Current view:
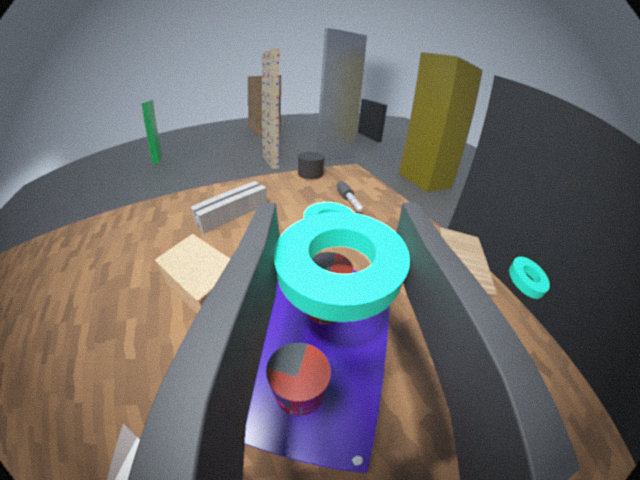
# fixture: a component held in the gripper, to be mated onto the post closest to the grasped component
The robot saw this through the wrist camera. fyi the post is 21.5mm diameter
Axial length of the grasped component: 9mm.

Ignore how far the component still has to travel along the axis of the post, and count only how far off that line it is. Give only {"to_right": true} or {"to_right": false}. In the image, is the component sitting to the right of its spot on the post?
{"to_right": true}

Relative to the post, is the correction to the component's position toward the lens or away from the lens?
Away from the lens

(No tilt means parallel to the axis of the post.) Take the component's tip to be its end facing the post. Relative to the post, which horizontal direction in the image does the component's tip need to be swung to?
Left
